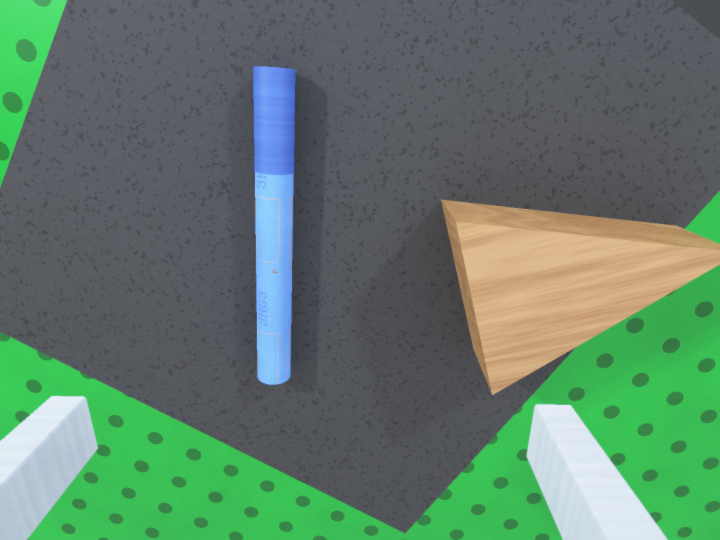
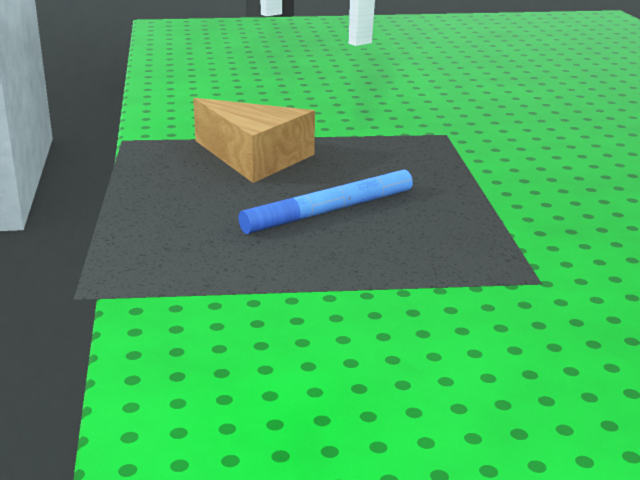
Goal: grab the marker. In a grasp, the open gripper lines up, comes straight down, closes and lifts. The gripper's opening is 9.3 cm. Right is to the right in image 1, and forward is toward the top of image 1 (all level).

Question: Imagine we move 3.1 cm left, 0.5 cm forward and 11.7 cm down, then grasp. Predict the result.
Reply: It's held firmly, and lifts cleanly.

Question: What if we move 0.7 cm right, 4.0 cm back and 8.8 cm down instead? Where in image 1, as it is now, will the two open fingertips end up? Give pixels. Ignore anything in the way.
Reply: [244, 365] and [467, 368]

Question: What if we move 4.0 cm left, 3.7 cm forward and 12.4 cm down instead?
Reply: [144, 164] and [357, 166]

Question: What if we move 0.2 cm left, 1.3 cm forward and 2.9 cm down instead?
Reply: [134, 310] and [491, 315]
